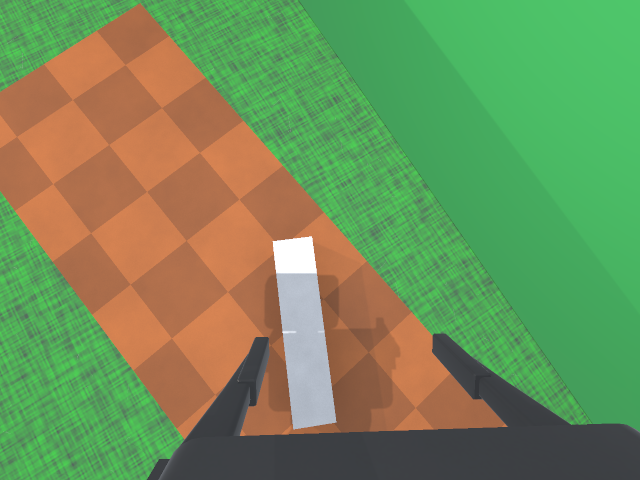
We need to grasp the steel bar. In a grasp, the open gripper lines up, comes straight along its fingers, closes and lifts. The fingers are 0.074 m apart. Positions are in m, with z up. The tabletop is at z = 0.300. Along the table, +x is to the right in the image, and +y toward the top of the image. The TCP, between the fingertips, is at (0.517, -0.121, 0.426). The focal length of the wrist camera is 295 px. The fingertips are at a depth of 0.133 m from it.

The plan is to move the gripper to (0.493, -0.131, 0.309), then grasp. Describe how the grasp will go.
It's held firmly, and lifts cleanly.

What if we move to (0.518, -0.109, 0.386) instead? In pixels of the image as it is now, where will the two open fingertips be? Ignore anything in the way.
(280, 311) and (404, 309)

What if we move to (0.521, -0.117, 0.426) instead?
(278, 337) and (439, 334)

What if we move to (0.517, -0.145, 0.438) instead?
(263, 416) and (448, 410)

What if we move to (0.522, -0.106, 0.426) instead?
(280, 311) and (440, 308)
